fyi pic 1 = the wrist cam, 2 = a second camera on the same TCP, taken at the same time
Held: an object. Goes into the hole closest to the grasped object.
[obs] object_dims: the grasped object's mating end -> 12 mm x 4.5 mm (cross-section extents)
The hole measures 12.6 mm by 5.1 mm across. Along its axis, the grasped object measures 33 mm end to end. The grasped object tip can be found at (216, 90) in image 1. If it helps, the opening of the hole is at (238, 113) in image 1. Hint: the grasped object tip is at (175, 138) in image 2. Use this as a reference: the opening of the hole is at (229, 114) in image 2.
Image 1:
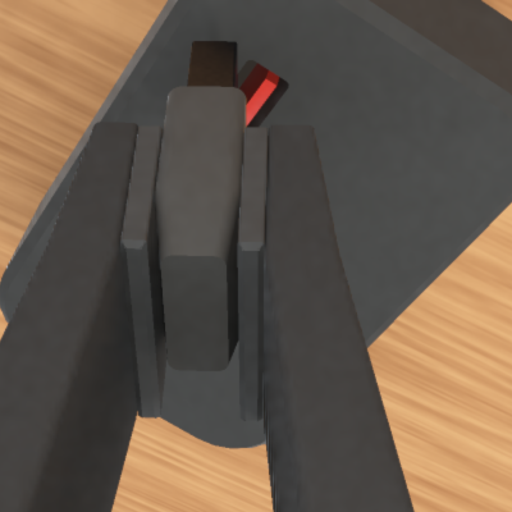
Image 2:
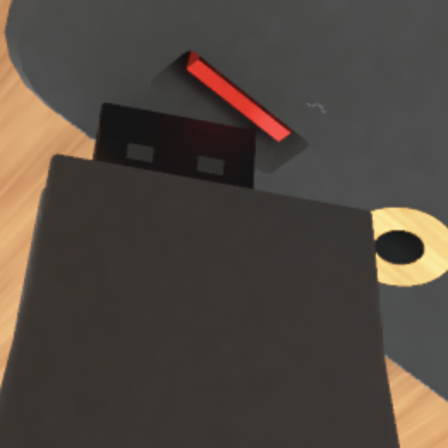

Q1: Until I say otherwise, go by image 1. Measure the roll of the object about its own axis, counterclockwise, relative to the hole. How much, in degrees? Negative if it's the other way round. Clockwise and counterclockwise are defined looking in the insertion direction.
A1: 31

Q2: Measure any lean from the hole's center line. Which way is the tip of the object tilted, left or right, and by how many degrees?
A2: Left, 9 degrees

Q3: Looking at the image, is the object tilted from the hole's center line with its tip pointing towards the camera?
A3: Yes

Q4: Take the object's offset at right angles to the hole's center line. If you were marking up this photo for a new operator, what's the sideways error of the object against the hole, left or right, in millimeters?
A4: Left, 3.1 mm

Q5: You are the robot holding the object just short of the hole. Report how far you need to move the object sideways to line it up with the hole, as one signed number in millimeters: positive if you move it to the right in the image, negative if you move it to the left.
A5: +3.1 mm

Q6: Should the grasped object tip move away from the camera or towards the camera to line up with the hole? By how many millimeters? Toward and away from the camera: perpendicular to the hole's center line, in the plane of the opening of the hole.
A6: Away, 2.9 mm

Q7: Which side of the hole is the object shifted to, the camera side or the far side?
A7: The camera side, 2.9 mm.
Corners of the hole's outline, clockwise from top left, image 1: (249, 57), (291, 84), (229, 166), (189, 142)
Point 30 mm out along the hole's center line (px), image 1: (177, 291)
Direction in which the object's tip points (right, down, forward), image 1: [0.05, -0.71, 0.71]
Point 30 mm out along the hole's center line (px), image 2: (161, 418)
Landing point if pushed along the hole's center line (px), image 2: (179, 122)
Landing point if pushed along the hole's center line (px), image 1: (219, 81)
